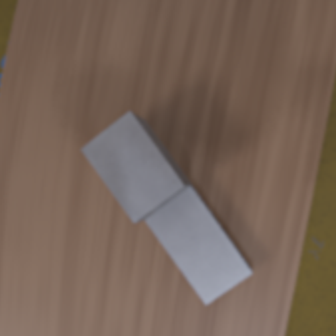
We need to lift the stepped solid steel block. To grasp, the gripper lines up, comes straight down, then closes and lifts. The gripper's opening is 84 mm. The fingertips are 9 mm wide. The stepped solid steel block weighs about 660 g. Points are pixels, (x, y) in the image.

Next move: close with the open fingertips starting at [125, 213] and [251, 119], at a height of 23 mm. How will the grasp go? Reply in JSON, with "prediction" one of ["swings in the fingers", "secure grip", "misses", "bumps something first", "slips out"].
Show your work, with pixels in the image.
Way in: clear.
The fingers overlap it by 16 mm from their tips.
Width at the pads: 31 mm
Once gripped, the pads press on it head-on.
Weight: about 660 g
Center of mass: [156, 189], 1 mm horizontally from the middle of where it's gripped
The pads can hold that.
Answer: {"prediction": "secure grip"}
